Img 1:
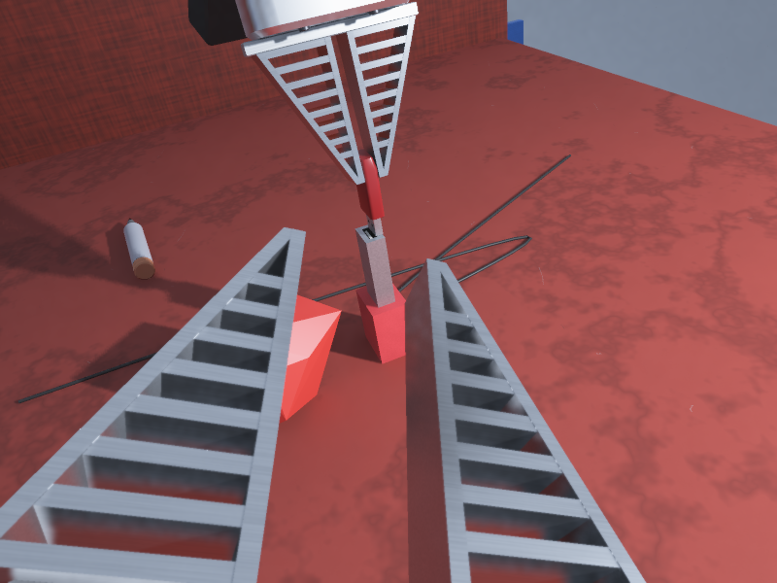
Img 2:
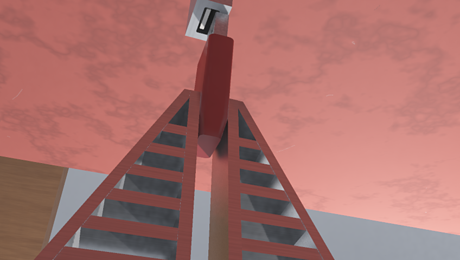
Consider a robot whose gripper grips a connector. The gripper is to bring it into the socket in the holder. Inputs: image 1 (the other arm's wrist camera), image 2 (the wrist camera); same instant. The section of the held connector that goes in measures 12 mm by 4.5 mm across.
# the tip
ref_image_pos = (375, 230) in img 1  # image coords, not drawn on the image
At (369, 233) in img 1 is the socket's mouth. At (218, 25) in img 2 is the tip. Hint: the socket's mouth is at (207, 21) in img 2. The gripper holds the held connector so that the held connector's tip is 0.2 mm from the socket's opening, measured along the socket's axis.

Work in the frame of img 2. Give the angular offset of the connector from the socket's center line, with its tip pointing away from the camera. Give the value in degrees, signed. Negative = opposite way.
0
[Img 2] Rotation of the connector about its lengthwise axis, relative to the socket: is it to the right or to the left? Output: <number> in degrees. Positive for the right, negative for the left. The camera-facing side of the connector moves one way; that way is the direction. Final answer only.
-1
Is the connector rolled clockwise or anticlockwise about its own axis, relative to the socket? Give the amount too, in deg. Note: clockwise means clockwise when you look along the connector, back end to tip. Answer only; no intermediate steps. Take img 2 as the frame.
1° anticlockwise
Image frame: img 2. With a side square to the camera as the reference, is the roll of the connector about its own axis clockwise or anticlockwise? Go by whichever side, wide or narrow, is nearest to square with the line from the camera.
clockwise
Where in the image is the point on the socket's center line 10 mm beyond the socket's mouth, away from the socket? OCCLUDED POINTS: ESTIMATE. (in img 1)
(366, 217)
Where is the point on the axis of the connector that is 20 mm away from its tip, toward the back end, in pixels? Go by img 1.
(370, 199)
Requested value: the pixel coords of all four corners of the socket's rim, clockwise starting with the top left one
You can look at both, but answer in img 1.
(361, 229), (370, 226), (377, 236), (369, 239)
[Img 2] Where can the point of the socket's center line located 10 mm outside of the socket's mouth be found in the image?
(204, 44)
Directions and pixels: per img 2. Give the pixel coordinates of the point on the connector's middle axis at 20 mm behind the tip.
(212, 72)
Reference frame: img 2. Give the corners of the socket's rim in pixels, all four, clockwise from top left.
(204, 6), (220, 10), (209, 35), (195, 32)
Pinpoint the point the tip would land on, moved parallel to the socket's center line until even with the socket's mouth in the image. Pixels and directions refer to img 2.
(218, 24)
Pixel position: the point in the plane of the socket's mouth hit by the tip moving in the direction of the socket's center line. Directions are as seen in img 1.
(375, 231)
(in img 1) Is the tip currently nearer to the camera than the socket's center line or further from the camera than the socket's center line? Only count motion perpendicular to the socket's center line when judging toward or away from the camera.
further
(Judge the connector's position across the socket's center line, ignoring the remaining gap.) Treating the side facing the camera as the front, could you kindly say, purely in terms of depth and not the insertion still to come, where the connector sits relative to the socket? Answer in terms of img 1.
Behind it
